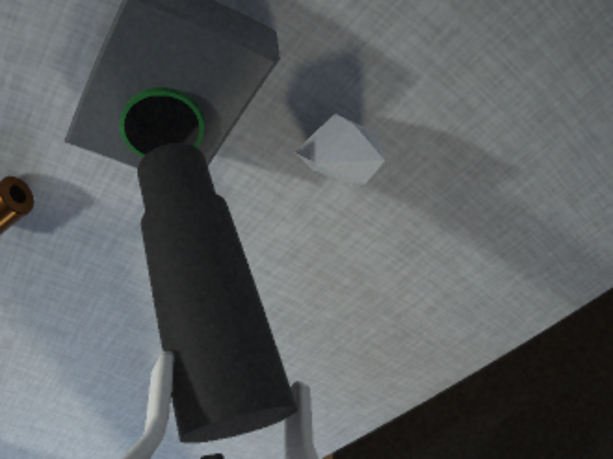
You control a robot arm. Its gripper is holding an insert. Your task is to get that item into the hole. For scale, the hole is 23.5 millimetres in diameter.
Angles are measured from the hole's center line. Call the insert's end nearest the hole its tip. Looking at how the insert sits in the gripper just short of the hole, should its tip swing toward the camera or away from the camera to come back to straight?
Its tip should swing 13° away from the camera.
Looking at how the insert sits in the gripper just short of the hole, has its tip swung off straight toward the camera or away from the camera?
Its tip has swung 13° toward the camera.
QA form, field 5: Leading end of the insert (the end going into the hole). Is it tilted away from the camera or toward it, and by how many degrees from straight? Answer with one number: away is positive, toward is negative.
-13°
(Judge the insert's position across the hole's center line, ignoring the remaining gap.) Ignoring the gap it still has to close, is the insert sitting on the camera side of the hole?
No
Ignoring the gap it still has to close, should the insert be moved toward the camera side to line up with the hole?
Yes
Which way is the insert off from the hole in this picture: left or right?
right
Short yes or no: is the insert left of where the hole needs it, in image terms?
No
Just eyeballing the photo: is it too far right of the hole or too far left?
It's too far right.
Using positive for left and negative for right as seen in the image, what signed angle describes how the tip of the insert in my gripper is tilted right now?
20°
